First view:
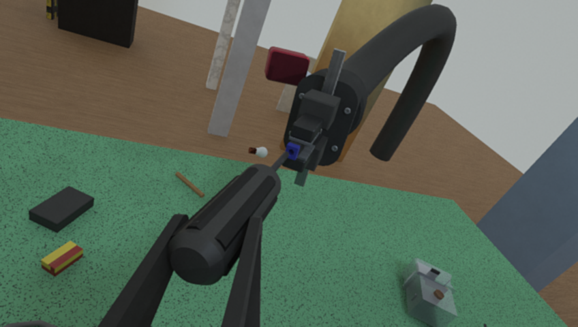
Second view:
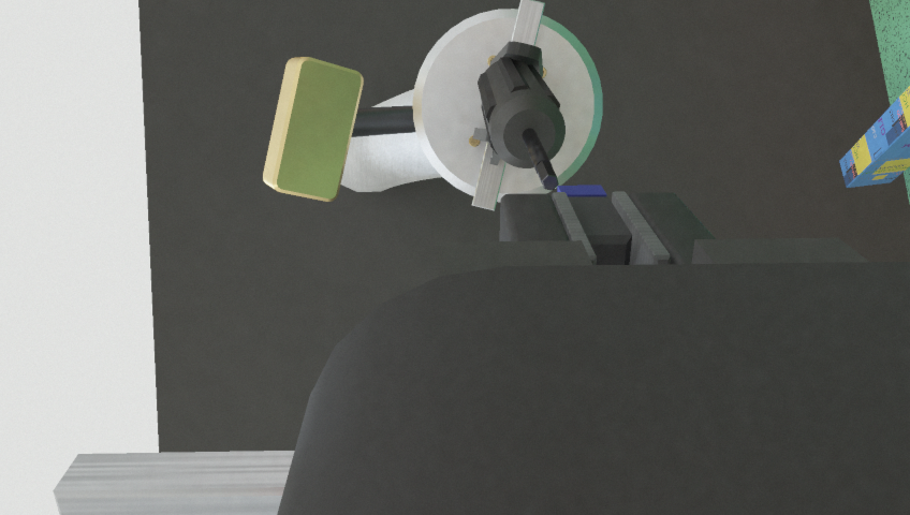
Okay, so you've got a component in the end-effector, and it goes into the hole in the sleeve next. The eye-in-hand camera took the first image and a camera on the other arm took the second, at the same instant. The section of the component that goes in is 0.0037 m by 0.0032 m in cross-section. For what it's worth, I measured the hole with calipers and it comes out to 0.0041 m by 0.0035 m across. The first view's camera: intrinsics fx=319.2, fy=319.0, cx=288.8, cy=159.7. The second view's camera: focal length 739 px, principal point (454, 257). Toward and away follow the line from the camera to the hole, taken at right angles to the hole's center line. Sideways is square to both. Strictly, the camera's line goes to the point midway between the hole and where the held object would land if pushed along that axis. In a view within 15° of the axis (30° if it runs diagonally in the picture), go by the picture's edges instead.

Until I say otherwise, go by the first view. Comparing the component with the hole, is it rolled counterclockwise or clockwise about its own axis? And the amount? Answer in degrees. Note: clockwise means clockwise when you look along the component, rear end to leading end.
Counterclockwise, 13°
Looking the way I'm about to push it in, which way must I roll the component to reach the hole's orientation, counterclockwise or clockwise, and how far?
Clockwise, 13°.
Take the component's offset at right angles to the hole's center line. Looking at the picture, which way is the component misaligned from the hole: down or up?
Up
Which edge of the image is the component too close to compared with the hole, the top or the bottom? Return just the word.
top
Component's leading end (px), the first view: (286, 154)
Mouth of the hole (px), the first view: (290, 152)
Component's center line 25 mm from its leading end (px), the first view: (272, 170)
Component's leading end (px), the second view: (550, 182)
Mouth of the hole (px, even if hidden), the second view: (578, 203)
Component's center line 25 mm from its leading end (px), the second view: (535, 149)
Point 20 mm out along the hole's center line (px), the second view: (561, 172)
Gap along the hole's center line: 12 mm
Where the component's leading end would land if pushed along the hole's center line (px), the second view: (559, 203)
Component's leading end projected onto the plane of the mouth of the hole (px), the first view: (292, 147)
